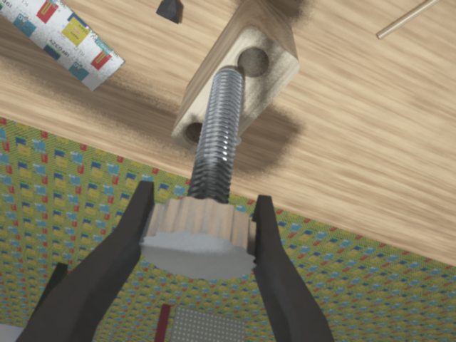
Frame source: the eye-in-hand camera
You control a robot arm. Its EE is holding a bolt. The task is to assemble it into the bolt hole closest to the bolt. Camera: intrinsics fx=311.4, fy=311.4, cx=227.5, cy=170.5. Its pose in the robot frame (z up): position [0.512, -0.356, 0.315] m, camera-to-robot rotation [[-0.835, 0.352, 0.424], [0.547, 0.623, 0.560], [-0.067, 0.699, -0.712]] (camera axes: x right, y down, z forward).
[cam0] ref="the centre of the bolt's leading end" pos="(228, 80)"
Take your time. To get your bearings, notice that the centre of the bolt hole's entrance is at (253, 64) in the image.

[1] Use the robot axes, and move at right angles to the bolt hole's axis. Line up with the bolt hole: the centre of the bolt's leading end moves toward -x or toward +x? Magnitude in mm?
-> 15.9 mm -x
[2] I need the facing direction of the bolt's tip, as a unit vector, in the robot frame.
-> [-0.11, -0.09, -0.99]
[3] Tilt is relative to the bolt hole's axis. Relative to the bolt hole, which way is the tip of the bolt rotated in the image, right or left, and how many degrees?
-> Right, 2 degrees
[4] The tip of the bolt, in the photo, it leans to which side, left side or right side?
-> right
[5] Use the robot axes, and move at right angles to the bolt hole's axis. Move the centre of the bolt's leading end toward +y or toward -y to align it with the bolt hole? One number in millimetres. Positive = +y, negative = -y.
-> 3.1
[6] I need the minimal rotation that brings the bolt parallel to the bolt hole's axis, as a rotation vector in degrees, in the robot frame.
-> [5, -6, 0]
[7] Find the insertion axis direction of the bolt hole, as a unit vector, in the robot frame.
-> [0.00, 0.00, -1.00]
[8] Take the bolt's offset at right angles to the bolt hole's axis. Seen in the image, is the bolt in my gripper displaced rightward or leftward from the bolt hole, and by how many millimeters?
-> Leftward, 14.7 mm
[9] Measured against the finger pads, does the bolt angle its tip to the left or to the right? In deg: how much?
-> 3 deg right
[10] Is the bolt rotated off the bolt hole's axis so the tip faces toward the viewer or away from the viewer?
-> Toward
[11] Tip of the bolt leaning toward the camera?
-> Yes
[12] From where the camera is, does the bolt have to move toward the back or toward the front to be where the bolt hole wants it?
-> front
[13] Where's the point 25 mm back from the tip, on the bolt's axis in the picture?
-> (224, 106)
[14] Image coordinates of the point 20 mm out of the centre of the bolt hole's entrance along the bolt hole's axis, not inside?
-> (252, 79)
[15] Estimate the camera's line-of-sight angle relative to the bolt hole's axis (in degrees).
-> 26
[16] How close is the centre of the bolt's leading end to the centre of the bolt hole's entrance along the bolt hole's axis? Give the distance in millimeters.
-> 10.9 mm
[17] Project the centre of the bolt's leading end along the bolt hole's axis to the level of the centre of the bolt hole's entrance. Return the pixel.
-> (229, 72)
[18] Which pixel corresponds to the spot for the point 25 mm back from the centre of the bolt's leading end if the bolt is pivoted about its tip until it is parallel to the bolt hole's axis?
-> (225, 102)
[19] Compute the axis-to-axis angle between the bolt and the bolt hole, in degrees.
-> 8
